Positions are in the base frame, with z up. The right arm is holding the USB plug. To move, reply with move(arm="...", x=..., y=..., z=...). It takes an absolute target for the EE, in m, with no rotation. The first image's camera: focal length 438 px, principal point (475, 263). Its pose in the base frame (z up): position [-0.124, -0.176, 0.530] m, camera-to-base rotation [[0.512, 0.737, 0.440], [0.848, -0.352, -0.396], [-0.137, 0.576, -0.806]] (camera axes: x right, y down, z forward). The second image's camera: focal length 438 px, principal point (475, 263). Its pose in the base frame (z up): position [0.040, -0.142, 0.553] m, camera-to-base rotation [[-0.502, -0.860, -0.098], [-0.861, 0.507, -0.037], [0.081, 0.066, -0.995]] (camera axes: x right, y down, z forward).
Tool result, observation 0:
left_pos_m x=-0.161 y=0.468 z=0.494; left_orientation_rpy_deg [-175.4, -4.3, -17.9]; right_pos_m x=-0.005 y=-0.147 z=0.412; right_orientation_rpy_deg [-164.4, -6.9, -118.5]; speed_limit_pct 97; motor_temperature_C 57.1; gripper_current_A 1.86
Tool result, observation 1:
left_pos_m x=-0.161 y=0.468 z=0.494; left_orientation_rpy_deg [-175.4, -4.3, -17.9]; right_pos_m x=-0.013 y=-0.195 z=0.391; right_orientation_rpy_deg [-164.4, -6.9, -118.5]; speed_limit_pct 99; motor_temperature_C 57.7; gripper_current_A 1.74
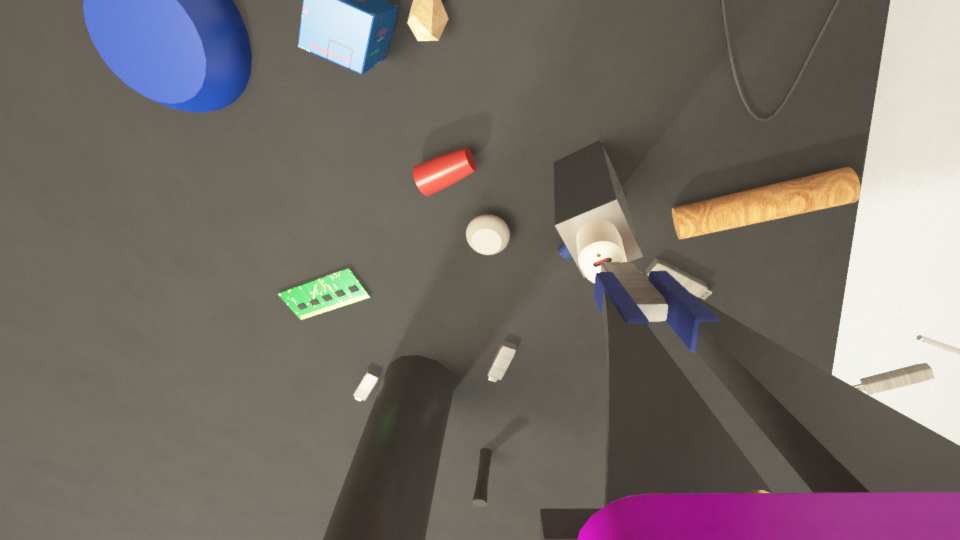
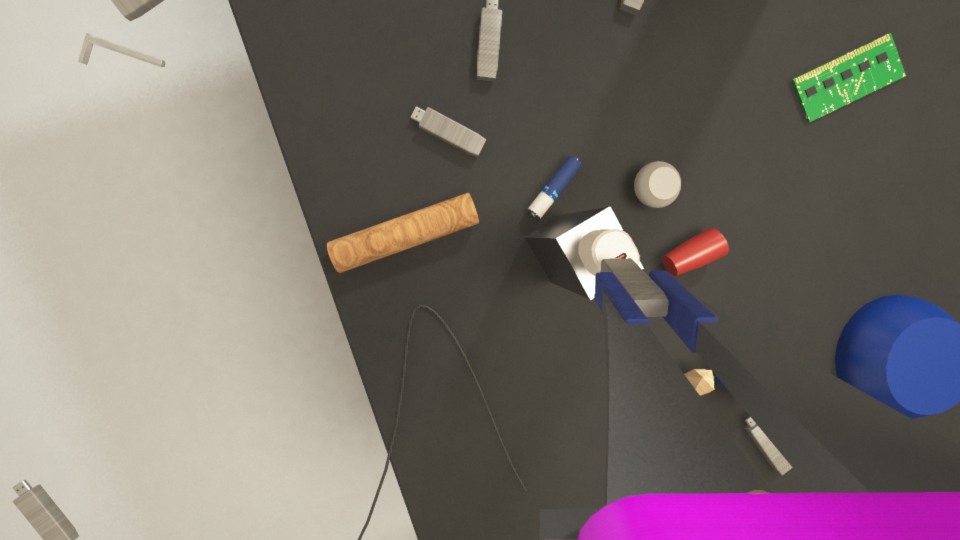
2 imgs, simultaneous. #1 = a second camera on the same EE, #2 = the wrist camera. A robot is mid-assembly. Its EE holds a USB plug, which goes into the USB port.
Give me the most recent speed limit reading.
99%
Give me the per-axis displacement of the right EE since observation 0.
x=-0.008 y=-0.048 z=-0.021
